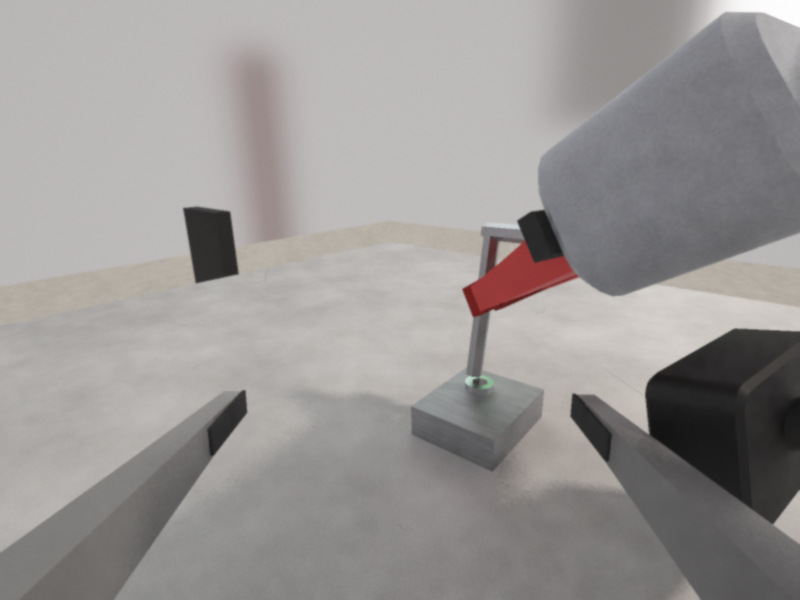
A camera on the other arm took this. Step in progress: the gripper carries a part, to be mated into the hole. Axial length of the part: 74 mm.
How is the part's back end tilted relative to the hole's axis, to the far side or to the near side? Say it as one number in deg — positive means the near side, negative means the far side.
-10

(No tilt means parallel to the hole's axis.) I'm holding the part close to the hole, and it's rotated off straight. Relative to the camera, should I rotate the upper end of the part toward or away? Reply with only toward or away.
toward

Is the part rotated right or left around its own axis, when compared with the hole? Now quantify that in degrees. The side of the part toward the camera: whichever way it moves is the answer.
Unclear from this view: somewhere between 28 deg left and 0 deg. A closer look or another angle would help.

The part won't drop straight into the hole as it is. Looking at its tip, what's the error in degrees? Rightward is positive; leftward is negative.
-5°

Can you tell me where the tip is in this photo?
(473, 375)

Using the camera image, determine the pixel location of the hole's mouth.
(479, 381)

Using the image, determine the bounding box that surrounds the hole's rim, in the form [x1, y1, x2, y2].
[472, 377, 487, 385]

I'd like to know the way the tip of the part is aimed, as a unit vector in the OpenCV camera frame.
[-0.09, 0.98, 0.17]

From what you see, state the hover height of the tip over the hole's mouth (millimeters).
4

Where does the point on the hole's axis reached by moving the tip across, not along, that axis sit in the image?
(480, 375)

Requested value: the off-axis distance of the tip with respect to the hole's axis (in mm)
3
